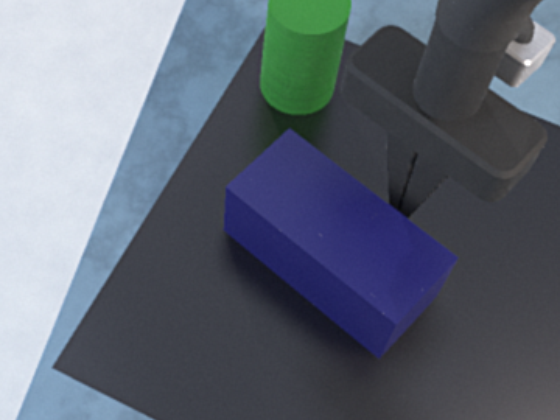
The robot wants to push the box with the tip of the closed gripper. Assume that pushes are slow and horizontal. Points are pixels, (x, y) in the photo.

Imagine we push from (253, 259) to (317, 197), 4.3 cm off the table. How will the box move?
It slides, and turns clockwise by about 30° (seen from above).
